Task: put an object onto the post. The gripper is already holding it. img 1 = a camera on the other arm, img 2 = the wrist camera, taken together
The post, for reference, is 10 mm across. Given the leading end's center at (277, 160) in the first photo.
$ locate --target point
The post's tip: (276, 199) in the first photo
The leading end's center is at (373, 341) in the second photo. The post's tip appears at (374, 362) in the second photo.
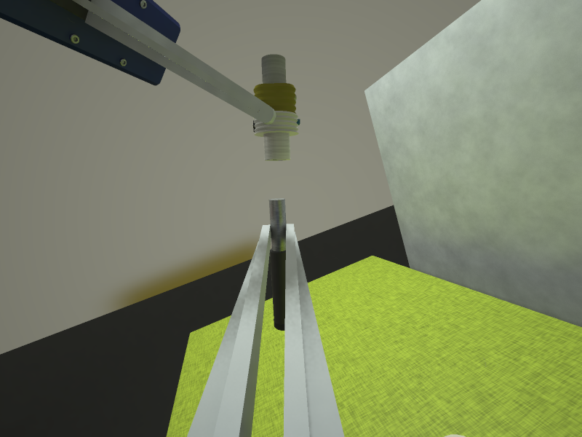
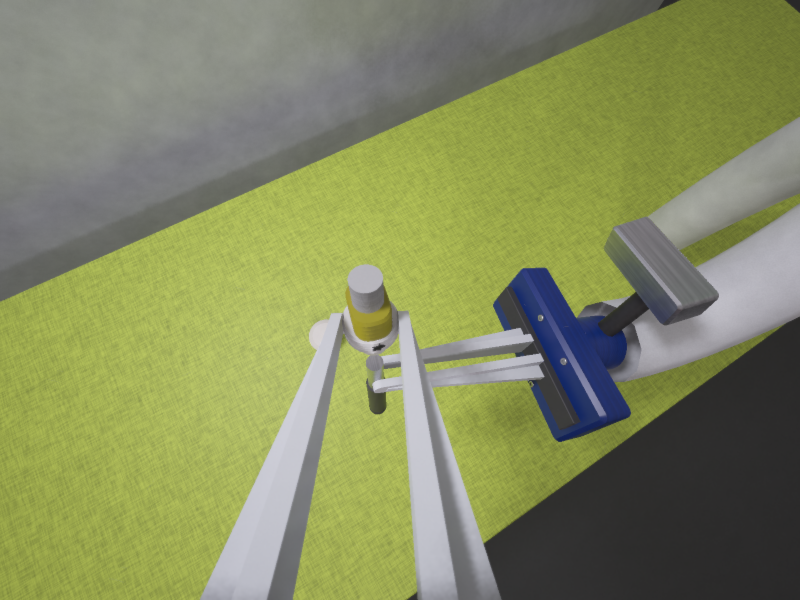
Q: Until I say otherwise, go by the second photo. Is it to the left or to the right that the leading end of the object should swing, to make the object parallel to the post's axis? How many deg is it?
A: left, 1 degree
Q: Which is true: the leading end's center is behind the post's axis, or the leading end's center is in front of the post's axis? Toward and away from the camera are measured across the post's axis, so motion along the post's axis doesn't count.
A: behind
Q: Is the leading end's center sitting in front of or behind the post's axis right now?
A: behind
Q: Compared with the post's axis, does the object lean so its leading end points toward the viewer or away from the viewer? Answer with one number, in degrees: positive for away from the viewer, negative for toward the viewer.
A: 0
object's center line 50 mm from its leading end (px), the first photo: (273, 69)
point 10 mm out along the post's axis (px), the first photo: (276, 182)
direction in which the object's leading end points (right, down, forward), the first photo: [0.03, 0.98, 0.17]
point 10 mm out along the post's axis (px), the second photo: (374, 355)
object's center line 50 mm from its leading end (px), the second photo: (366, 286)
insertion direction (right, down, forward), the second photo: [-0.03, 0.53, 0.85]
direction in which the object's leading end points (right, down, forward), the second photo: [-0.01, 0.54, 0.84]
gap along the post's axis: 23 mm
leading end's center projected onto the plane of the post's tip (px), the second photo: (374, 359)
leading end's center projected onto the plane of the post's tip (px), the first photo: (279, 199)
